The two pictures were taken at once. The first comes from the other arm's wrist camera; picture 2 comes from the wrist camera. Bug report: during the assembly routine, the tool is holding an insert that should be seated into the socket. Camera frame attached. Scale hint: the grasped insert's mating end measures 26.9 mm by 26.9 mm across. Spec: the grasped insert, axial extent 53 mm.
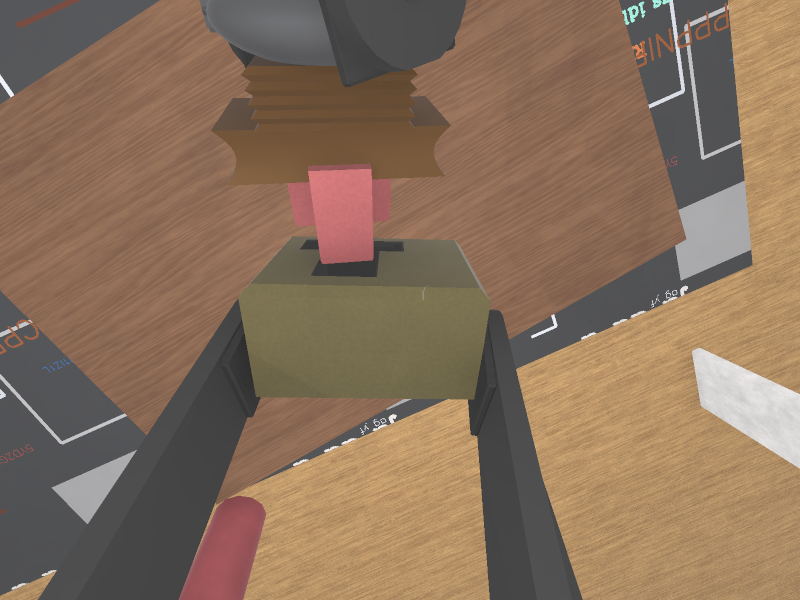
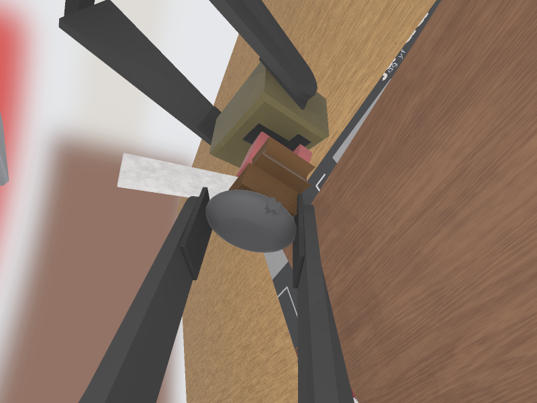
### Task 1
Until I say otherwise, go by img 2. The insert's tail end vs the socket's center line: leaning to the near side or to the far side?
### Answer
near side
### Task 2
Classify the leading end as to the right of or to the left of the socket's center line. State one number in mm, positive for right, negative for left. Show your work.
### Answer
Leading end at x=277, y=152, socket at x=272, y=144
Gap along the axis ≈ 5.3 mm
Pushed straight in, it lands at x=277, y=144
Its miss has a component of 5.0 px right
Scale that way ≈ 1.83 px/mm
Offset = 5.0 / 1.83 = 2.7 mm
Answer: 2.7
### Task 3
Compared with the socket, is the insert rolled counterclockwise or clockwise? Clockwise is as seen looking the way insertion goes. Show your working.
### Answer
Across its leading end, its midline runs from x=257, y=139 to x=296, y=164
Matched to the socket, that would run from x=259, y=136 to x=294, y=166
So it's rolled about 9° counterclockwise
Answer: counterclockwise
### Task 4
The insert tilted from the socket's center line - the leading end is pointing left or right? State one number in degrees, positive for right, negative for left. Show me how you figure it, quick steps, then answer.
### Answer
Leading end at x=277, y=152
50 mm back along its center line: x=247, y=229
If it were straight, that would be at x=273, y=242
The difference has a component of 25.5 px left
At about 2.32 px/mm, that's 25.5 / 2.32 = 11.0 mm
Its tail end leans asin(11.0 / 50) = 13° that way, so its leading end points right
Answer: 13
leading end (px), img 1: x=344, y=234
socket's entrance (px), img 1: x=350, y=256
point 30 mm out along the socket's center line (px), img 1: x=346, y=136
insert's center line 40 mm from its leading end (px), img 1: x=330, y=61
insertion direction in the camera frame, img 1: [-0.03, 0.90, 0.43]
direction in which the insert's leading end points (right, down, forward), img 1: [-0.03, 0.75, 0.67]
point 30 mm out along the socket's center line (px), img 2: x=270, y=192
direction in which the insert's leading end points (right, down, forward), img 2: [0.27, -0.77, 0.59]
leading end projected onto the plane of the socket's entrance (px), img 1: x=345, y=253
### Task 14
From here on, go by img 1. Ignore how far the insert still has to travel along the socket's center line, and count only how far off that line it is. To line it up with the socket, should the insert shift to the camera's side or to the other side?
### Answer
the camera's side
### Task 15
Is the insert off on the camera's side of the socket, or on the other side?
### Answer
the other side
